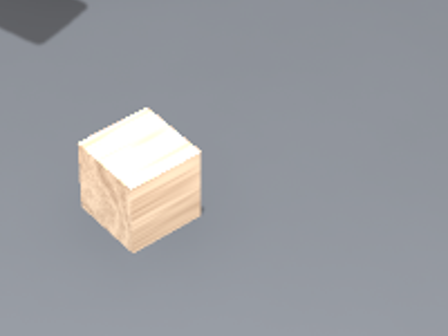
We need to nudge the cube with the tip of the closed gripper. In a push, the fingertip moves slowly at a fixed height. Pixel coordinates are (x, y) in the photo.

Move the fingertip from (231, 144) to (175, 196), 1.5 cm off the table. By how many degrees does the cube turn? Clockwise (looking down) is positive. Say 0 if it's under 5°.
24
